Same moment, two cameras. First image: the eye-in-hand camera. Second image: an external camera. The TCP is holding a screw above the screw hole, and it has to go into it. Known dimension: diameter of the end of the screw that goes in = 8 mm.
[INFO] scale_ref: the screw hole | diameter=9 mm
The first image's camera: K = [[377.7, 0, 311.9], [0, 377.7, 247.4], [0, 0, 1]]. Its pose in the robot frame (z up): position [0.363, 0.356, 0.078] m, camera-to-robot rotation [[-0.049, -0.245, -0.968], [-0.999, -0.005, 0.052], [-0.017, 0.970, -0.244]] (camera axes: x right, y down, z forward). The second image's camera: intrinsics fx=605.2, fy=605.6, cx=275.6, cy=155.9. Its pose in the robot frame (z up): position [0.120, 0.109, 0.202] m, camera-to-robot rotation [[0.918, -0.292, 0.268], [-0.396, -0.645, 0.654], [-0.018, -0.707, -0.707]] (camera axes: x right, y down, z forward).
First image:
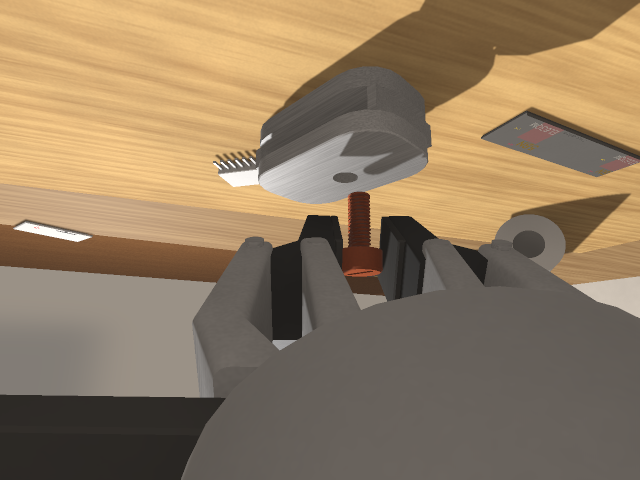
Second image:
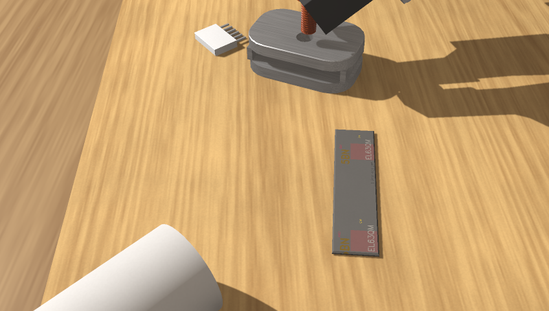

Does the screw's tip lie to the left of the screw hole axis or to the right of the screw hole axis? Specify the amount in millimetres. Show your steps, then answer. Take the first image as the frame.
Leading end at (358, 195), screw hole at (345, 177)
Gap along the axis ≈ 6.7 mm
Pushed straight in, it lands at (358, 177)
Its miss has a component of 13.2 px to the right
Scale that way ≈ 2.82 px/mm
Offset = 13.2 / 2.82 = 4.7 mm
So: 4.7 mm right
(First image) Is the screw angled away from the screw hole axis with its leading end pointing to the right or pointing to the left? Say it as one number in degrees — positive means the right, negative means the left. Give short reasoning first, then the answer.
Leading end at (358, 195)
20 mm back along its center line: (359, 250)
If it were straight, that would be at (359, 250)
The difference has a component of 0.0 px to the left
At about 2.97 px/mm, that's 0.0 / 2.97 = 0.0 mm
Its tail end leans asin(0.0 / 20) = 0° that way
So: 0
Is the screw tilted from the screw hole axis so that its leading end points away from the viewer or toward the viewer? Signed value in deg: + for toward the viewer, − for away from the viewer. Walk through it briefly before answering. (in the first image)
Leading end at (358, 195)
20 mm back along its center line: (359, 250)
If it were straight, that would be at (359, 250)
The difference has a component of 0.0 px away from the viewer
At about 0.7 px/mm, that's 0.0 / 0.7 = 0.0 mm
Its tail end leans asin(0.0 / 20) = 0° that way
So: 0
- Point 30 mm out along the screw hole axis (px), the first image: (345, 259)
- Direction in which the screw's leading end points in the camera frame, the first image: [0.02, -0.97, 0.24]
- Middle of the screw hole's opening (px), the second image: (304, 37)
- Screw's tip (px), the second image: (308, 30)
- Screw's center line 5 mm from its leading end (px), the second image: (308, 22)
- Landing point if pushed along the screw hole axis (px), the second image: (308, 41)
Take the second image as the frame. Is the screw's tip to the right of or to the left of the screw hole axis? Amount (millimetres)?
1.9 mm right
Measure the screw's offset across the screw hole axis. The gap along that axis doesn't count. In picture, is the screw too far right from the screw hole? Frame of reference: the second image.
Yes
